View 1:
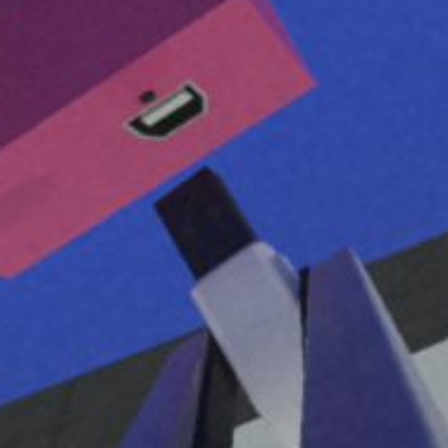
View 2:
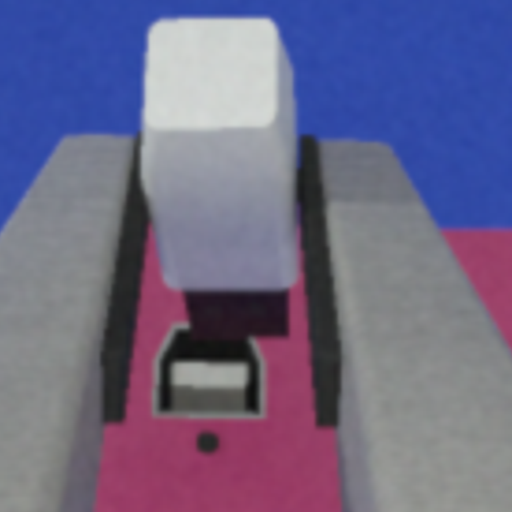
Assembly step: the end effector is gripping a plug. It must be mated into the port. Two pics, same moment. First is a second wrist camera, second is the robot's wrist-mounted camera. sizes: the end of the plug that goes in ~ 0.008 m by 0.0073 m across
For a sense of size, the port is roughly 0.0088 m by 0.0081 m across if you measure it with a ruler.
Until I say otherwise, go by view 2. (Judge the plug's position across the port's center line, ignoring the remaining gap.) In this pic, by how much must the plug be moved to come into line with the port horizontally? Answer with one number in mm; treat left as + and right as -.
+2.5 mm

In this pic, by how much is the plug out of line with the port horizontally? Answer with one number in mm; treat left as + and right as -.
-2.5 mm

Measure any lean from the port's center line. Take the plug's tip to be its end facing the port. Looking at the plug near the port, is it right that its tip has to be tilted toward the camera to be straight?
Yes

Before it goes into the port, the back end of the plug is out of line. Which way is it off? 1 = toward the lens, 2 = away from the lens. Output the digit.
1

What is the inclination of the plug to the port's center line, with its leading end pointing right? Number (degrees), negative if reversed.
4

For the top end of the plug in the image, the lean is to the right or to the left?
left

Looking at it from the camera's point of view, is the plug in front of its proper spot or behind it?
behind
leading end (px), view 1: (190, 192)
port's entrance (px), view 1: (170, 114)
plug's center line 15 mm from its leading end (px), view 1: (250, 293)
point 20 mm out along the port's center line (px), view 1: (242, 255)
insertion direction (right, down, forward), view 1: [-0.44, -0.86, 0.26]
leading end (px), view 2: (241, 300)
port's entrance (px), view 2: (209, 370)
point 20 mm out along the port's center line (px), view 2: (210, 253)
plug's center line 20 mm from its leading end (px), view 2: (225, 180)
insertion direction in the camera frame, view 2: [-0.03, 0.56, 0.83]
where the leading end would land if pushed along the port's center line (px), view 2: (238, 351)
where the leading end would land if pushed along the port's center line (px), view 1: (159, 130)
